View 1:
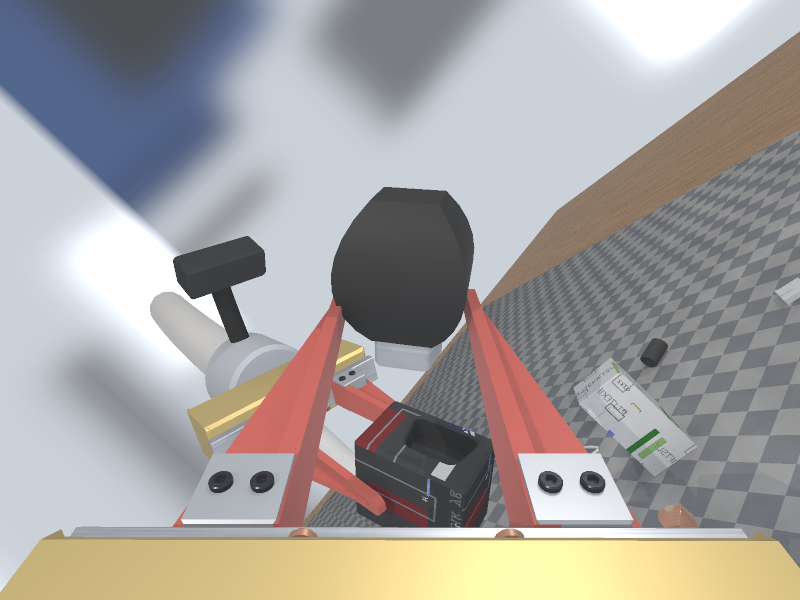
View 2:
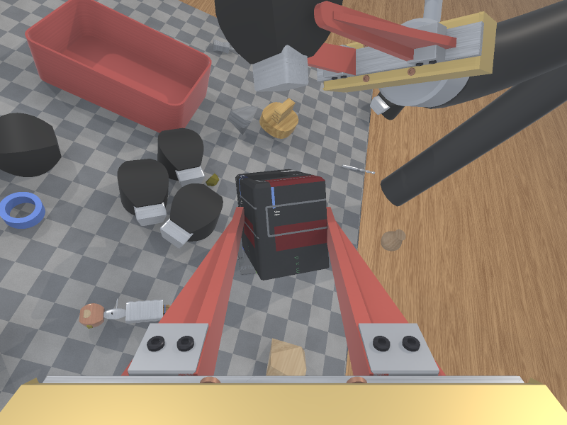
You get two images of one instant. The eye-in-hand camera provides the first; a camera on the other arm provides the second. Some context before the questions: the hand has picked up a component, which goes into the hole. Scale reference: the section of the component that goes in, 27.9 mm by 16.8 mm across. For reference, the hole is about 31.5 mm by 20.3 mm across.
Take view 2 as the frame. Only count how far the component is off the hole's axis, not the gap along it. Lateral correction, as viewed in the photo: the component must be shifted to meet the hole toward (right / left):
Left

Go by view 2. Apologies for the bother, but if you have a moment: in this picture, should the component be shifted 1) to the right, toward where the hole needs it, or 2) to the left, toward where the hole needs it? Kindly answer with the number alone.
2

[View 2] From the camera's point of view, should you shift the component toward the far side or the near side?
The far side

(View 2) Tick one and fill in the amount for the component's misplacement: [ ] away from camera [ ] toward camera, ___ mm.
Toward camera, 11 mm
